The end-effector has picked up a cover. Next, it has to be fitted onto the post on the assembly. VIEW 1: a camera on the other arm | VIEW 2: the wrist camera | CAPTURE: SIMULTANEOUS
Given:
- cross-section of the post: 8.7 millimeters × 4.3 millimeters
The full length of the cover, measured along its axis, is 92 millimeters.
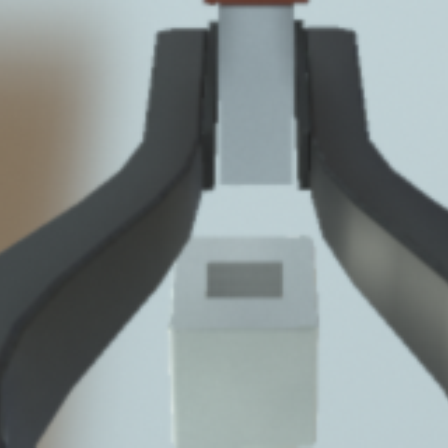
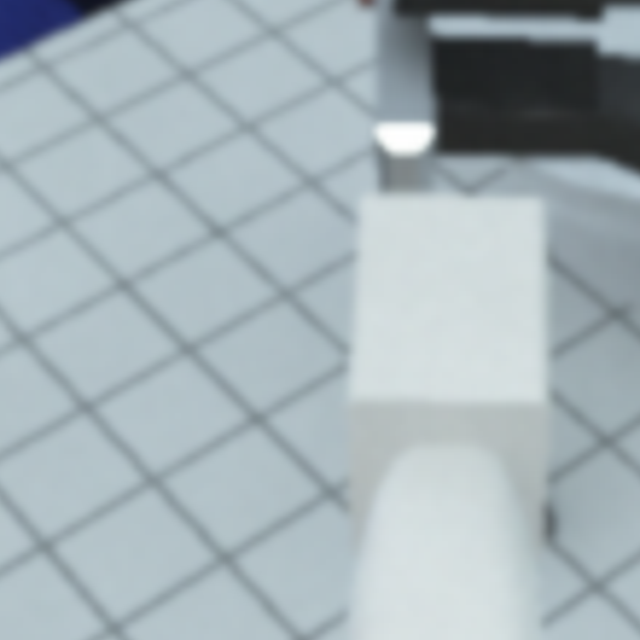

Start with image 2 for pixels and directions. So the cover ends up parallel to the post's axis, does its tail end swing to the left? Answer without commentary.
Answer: No
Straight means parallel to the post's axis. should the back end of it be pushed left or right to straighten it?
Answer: right
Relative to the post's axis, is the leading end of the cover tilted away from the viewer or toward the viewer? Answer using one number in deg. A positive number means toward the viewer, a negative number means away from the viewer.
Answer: 0
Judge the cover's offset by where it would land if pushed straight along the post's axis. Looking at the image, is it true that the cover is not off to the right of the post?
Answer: No
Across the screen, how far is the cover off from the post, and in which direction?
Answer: 3 mm to the right
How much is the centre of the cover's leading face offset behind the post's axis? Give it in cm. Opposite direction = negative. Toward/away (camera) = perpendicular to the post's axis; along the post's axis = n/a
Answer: -0.1
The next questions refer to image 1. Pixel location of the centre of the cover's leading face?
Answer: (244, 279)
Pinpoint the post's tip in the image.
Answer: (256, 178)
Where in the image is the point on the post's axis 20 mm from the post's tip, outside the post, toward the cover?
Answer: (256, 309)
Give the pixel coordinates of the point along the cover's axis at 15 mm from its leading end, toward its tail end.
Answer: (244, 372)
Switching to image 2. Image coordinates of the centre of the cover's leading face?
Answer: (452, 277)
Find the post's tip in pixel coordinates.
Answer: (404, 178)
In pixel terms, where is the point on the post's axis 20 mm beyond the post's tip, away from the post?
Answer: (406, 378)
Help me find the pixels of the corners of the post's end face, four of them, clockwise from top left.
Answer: (390, 147), (418, 147), (418, 207), (390, 207)
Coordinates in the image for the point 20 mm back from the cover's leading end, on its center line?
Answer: (447, 499)
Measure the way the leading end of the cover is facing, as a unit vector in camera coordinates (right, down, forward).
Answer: [0.01, -0.69, 0.73]
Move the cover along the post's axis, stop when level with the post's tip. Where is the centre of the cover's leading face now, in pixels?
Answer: (448, 164)
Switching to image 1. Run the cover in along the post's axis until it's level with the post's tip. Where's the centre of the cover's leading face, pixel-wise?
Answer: (243, 200)
